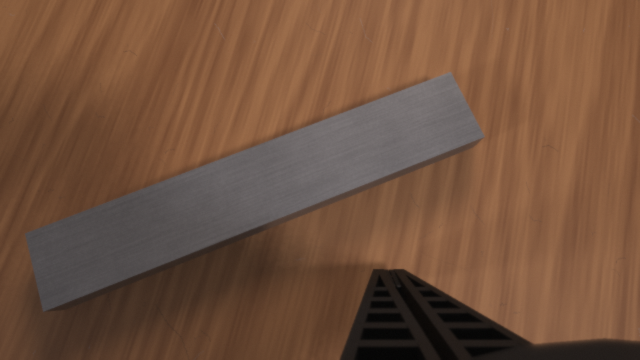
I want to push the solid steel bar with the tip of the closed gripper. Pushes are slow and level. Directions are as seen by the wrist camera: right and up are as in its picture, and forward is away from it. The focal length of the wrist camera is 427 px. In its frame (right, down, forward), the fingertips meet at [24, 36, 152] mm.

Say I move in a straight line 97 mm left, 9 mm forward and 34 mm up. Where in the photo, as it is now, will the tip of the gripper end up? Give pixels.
[128, 186]

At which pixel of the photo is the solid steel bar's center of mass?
[262, 187]

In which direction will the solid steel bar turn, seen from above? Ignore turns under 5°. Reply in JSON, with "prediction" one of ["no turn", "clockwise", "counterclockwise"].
{"prediction": "clockwise"}

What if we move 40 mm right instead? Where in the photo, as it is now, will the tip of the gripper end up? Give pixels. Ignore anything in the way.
[499, 281]
